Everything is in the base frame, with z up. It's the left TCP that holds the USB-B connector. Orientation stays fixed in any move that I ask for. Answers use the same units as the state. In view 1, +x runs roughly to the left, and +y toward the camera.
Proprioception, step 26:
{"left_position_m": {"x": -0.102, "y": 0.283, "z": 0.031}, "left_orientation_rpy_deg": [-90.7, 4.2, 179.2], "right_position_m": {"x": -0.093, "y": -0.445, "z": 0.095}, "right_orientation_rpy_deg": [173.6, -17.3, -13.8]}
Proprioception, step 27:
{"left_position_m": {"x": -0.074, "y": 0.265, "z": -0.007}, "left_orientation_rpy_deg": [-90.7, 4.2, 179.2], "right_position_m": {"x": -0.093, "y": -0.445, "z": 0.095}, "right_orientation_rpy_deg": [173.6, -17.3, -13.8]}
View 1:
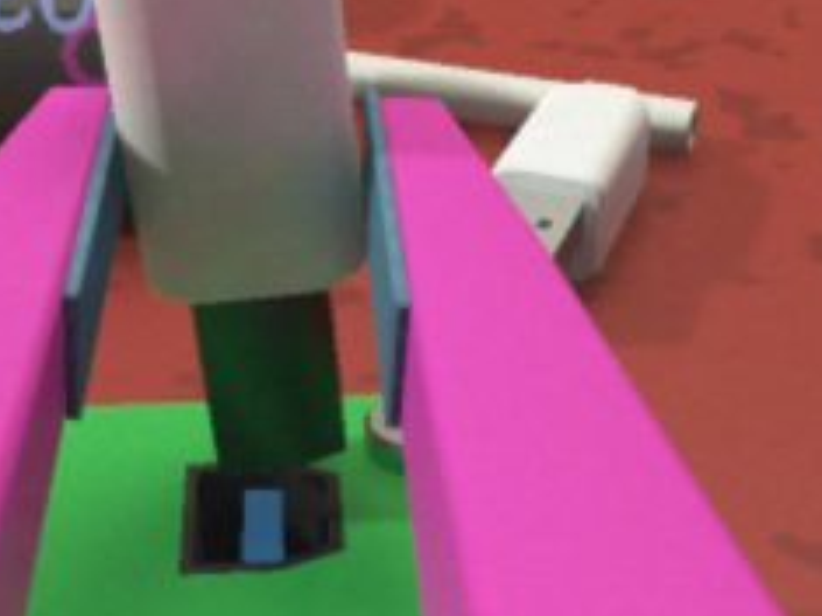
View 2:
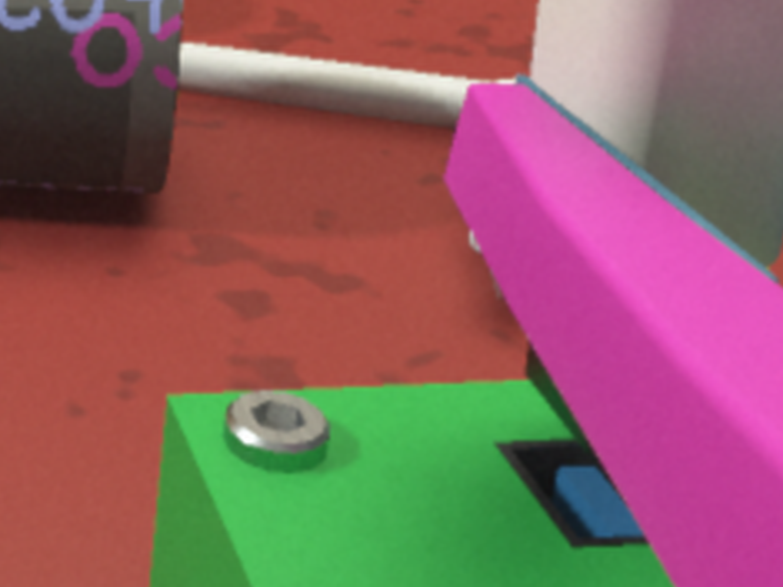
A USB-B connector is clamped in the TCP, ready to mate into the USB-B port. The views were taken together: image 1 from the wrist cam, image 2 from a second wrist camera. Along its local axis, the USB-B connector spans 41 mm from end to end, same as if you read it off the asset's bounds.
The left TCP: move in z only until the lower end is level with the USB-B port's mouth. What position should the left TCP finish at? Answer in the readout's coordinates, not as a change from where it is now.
{"x": -0.074, "y": 0.265, "z": -0.011}
